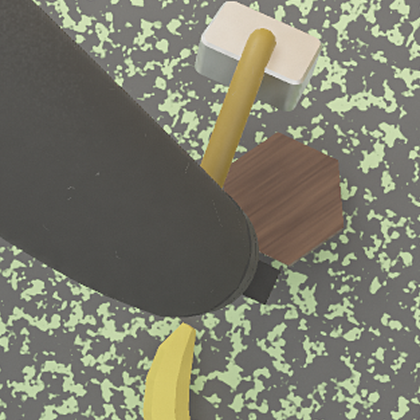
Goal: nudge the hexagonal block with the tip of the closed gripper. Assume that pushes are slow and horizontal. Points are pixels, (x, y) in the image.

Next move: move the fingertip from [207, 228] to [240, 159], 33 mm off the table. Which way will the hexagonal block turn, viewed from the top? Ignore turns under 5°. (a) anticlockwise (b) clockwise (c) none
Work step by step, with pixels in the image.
In the image, it goes mostly up.
The center of mass is at [283, 200].
The push's line passes left of the center of mass.
Pushing up, left of the center of mass, turns it clockwise.
Answer: b
